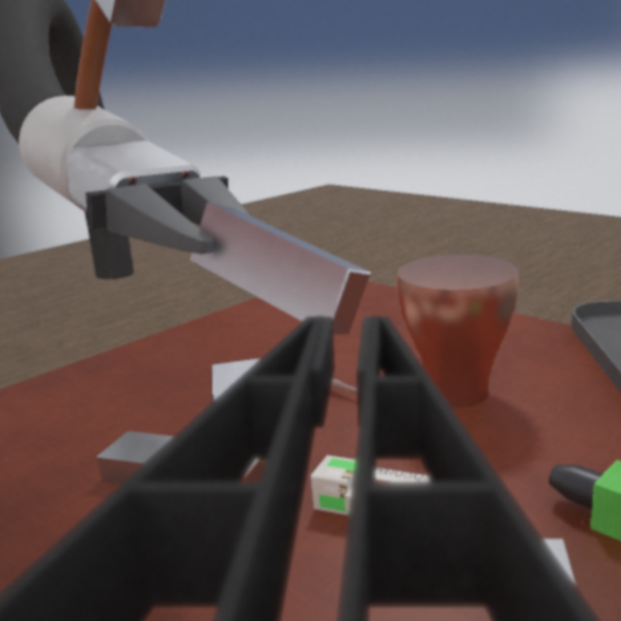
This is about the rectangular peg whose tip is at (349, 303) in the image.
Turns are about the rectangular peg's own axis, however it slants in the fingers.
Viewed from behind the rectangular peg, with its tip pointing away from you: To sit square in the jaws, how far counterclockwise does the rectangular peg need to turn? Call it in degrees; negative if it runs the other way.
-20
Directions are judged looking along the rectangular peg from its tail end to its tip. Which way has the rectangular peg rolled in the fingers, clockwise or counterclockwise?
counterclockwise
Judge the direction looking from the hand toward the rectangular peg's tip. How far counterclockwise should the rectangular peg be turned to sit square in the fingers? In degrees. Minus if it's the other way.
-20
